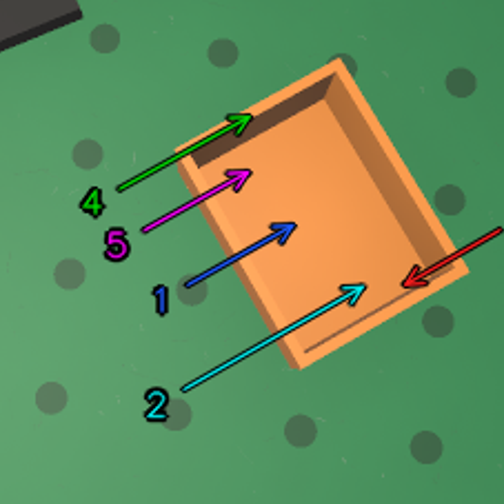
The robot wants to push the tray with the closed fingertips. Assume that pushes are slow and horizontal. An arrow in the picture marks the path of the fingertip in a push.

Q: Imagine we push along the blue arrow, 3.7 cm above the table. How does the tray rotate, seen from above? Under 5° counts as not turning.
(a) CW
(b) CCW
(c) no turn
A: c
